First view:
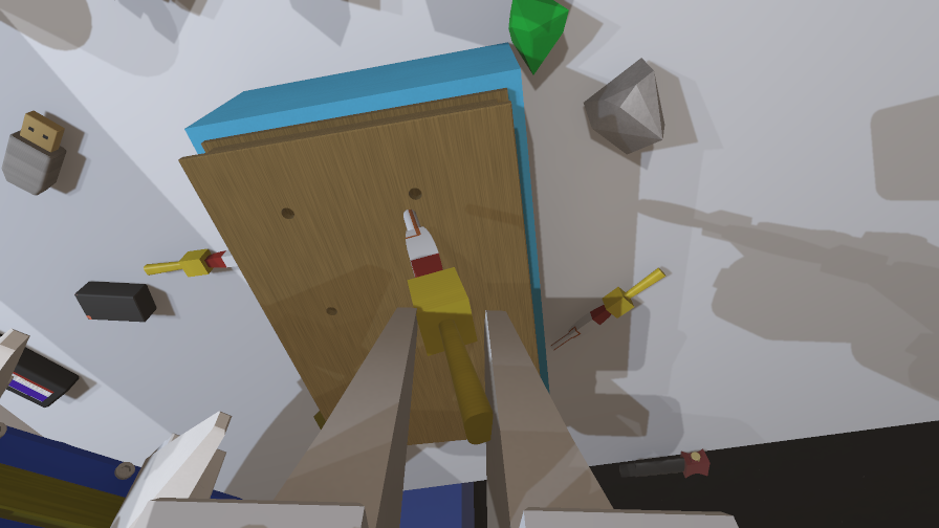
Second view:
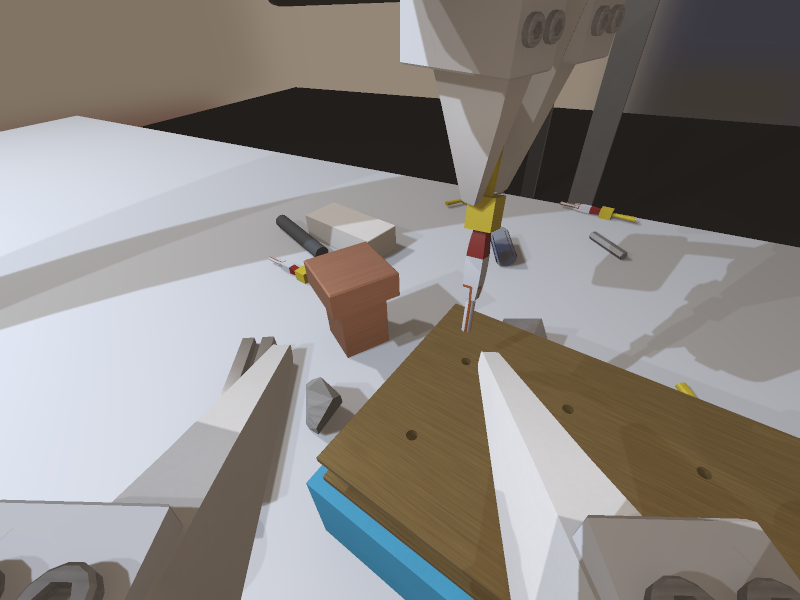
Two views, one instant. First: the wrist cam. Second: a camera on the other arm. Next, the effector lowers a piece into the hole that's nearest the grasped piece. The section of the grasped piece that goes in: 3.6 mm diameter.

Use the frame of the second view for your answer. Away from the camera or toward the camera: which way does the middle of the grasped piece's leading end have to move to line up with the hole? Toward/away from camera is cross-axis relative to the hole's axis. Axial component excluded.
Toward
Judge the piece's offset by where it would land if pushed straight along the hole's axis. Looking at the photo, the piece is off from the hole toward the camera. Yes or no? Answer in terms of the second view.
No
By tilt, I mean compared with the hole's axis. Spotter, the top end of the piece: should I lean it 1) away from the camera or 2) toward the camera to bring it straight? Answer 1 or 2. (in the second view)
2
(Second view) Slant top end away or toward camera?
toward
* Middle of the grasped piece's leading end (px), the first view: (409, 215)
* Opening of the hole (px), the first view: (415, 193)
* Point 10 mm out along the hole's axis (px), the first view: (412, 209)
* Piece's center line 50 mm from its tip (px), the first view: (445, 321)
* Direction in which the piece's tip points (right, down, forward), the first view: [-0.23, -0.46, 0.86]
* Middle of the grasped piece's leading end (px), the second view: (466, 330)
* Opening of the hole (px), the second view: (466, 361)
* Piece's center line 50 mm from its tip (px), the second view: (486, 201)
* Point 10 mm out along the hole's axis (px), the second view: (468, 344)
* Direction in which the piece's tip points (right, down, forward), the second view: [-0.05, 0.90, 0.44]
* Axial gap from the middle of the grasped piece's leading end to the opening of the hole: 16.9 mm
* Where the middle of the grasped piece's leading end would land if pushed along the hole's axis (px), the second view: (462, 358)
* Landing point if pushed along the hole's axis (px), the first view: (415, 188)
